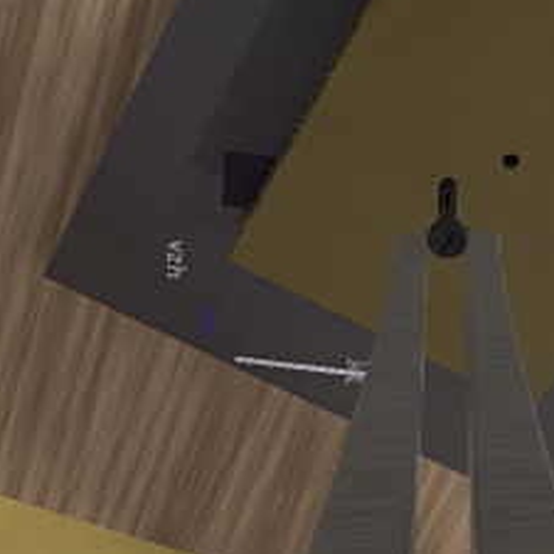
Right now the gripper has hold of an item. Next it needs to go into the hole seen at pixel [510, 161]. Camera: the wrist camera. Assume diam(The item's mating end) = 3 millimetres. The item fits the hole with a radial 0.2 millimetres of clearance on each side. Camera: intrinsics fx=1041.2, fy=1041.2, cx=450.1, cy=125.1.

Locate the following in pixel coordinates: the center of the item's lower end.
(447, 185)
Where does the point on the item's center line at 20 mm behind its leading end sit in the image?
(447, 240)
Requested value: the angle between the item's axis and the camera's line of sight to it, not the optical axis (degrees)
24.2°
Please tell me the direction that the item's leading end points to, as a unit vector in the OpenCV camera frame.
[0.00, -0.36, 0.93]
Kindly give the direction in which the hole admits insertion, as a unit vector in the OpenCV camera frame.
[0.00, -0.36, 0.93]
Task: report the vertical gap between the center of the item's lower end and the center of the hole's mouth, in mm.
21.5 mm
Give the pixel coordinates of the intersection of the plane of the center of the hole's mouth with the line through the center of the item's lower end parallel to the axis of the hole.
(448, 138)
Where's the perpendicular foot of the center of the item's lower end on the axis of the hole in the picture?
(517, 211)
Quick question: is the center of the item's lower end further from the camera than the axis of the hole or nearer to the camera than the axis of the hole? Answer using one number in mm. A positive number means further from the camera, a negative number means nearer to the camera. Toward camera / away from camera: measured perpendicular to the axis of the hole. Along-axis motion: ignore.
-5.5
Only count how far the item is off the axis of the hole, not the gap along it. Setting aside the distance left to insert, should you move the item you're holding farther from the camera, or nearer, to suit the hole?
Farther
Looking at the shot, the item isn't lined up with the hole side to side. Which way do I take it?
Right
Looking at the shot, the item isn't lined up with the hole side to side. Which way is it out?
Left
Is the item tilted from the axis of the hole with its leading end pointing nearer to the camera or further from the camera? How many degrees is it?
nearer, 0.1°
